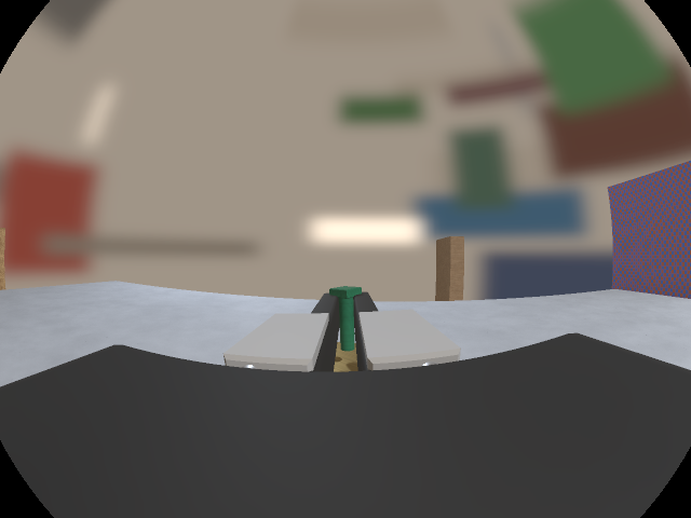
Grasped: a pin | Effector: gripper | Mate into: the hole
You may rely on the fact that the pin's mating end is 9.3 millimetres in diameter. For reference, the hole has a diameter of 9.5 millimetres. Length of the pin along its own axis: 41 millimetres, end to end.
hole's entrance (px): (334, 359)
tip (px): (347, 348)
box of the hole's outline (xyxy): [327, 356, 342, 362]
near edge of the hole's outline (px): (334, 362)
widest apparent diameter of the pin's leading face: 14 px
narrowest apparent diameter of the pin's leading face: 5 px
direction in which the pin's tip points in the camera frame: [0.03, 1.00, 0.00]
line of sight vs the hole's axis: 66°
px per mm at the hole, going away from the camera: 0.6
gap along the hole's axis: 0.8 cm
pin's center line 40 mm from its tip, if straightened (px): (348, 288)
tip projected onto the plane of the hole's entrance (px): (347, 359)
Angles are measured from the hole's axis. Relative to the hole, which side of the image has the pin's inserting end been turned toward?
Right
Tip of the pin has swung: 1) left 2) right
2
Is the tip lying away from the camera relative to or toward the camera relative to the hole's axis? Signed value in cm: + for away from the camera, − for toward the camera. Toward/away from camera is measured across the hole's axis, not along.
-0.1
